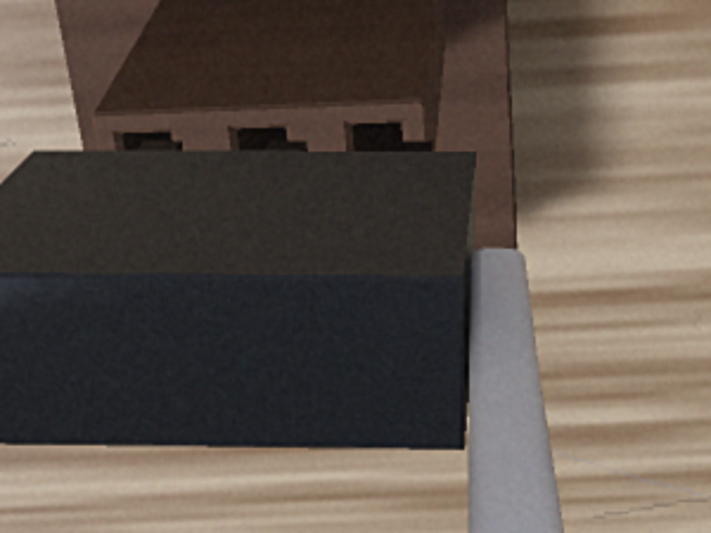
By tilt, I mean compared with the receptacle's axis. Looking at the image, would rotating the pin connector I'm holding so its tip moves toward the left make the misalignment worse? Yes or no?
No
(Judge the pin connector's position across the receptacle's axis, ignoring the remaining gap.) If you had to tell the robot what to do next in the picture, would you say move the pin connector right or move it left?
I'd say move it left.
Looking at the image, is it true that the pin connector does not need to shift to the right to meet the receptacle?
Yes
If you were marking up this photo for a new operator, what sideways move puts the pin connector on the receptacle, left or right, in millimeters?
Left, 3 mm
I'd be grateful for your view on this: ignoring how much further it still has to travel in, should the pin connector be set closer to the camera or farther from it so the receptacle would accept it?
farther
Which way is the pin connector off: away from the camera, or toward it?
toward
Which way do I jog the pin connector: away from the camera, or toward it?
away
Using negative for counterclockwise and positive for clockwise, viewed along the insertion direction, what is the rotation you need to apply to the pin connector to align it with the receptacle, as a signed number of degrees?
-2°
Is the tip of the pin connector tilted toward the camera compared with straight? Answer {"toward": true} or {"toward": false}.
{"toward": false}
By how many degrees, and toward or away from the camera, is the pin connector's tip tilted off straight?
7 degrees, away from the camera.
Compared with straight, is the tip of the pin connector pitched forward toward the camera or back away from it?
The tip is pitched back away from the camera.
